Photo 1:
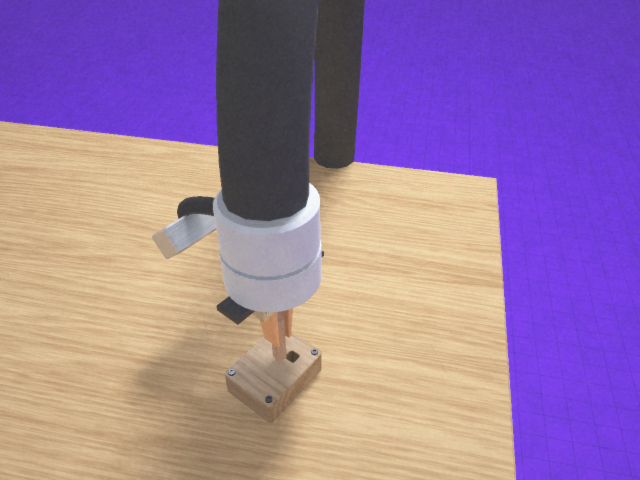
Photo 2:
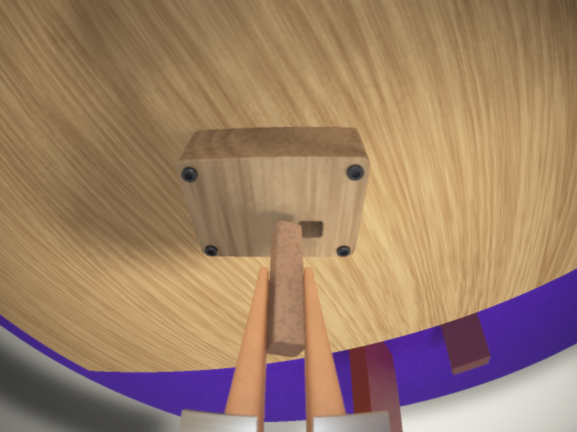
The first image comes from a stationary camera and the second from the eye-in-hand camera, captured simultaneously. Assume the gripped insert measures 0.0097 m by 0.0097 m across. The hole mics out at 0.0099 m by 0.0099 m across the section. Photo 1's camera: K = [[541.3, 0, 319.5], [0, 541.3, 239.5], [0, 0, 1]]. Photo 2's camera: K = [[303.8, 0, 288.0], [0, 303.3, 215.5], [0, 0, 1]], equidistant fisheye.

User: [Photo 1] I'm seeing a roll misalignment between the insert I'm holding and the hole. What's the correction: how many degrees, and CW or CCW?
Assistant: 20° CCW
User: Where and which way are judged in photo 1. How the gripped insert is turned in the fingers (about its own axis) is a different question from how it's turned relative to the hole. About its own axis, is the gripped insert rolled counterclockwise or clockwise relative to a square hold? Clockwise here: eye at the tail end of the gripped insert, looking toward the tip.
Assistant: Clockwise
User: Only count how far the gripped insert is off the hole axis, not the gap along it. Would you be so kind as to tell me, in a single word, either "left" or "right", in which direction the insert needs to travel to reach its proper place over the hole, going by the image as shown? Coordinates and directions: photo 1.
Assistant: right
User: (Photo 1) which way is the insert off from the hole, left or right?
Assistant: left
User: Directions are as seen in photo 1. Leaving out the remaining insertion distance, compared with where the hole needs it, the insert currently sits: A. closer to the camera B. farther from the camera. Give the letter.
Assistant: A
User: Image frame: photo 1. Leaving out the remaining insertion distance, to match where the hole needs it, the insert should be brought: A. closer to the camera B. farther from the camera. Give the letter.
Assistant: B
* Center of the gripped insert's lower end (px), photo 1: [279, 355]
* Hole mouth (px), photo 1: [292, 356]
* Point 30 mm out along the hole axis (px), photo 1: [291, 334]
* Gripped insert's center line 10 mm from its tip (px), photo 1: [279, 348]
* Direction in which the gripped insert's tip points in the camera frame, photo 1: [0.00, 0.77, 0.64]
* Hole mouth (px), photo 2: [310, 230]
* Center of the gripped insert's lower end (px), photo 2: [286, 231]
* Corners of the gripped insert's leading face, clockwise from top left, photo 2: [278, 219], [302, 225], [294, 242], [270, 236]
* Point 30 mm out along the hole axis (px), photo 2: [313, 291]
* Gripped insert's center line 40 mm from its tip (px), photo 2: [285, 324]
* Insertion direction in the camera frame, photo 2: [0.02, -0.68, 0.74]
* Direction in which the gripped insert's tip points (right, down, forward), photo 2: [0.00, -0.66, 0.75]
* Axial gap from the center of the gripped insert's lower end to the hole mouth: 6.3 mm
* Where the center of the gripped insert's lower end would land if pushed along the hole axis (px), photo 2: [286, 220]
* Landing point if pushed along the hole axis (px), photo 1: [280, 360]
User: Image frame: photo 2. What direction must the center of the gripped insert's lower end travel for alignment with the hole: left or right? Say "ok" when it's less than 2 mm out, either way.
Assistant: Right
